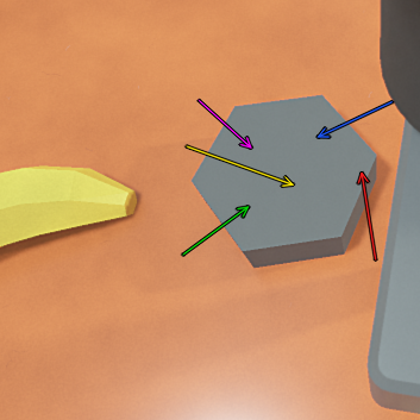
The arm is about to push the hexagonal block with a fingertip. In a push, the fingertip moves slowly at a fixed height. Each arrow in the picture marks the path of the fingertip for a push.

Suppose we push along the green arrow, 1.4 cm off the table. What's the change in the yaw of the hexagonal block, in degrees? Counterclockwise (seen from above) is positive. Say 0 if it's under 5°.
0
